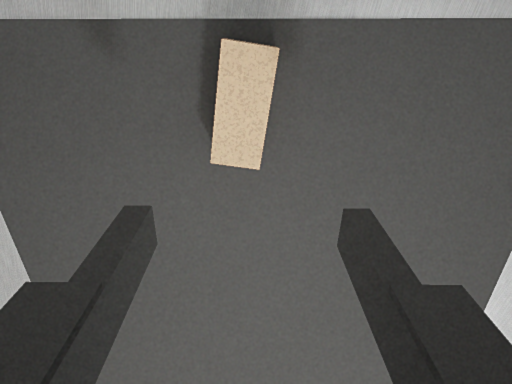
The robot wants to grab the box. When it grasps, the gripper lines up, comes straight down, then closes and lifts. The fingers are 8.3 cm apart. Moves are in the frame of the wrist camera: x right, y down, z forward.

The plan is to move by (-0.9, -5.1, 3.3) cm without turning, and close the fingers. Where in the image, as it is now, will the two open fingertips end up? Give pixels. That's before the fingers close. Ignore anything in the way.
(159, 125) and (308, 127)

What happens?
The fingers miss it, and close on air.

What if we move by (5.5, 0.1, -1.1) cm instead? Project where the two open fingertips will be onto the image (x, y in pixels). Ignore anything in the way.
(279, 228) and (476, 231)

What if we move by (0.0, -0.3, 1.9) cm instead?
(167, 214) and (329, 216)

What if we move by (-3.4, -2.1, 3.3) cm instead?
(113, 179) and (262, 181)

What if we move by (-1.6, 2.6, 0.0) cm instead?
(121, 281) and (304, 282)
